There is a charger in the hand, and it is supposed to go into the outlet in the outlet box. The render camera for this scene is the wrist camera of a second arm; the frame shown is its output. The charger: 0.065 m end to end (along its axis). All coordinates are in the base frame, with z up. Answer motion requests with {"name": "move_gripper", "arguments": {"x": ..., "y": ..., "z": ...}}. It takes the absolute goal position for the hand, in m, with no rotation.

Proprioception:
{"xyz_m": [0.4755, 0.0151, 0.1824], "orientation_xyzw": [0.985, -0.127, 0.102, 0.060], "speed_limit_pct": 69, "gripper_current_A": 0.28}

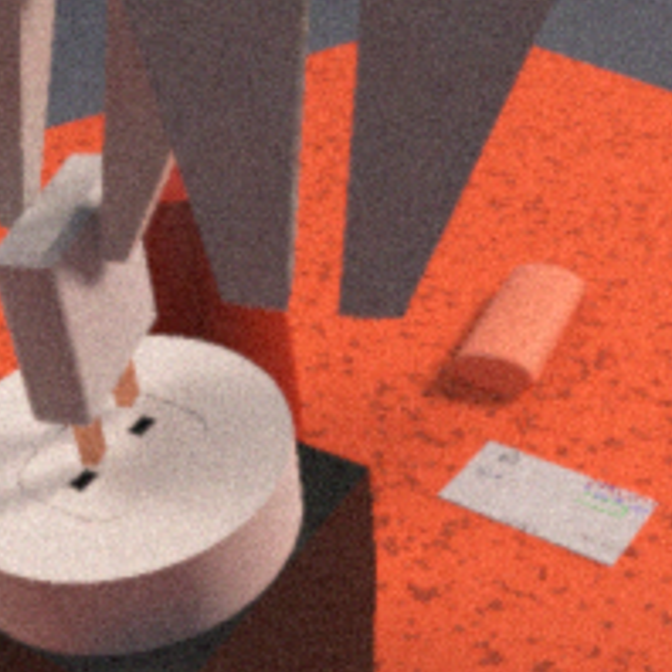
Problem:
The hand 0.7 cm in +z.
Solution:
{"name": "move_gripper", "arguments": {"x": 0.4755, "y": 0.0151, "z": 0.1894}}
